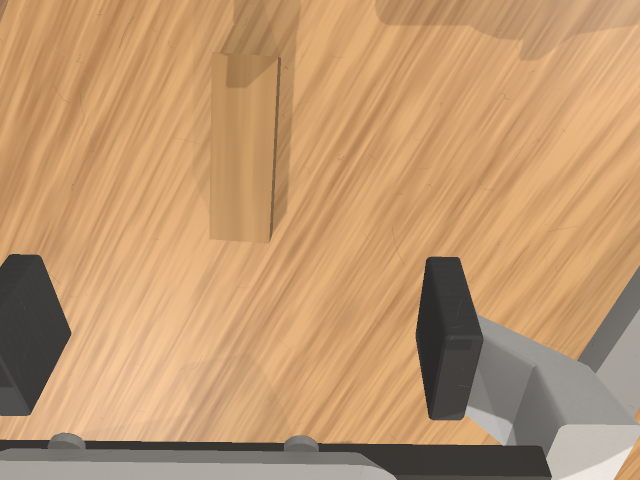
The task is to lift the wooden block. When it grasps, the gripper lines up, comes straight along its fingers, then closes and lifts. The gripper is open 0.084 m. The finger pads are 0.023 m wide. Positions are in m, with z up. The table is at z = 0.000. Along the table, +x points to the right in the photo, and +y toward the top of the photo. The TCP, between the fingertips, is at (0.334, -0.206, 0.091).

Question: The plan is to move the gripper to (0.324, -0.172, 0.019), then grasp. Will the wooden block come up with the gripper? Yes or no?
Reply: No
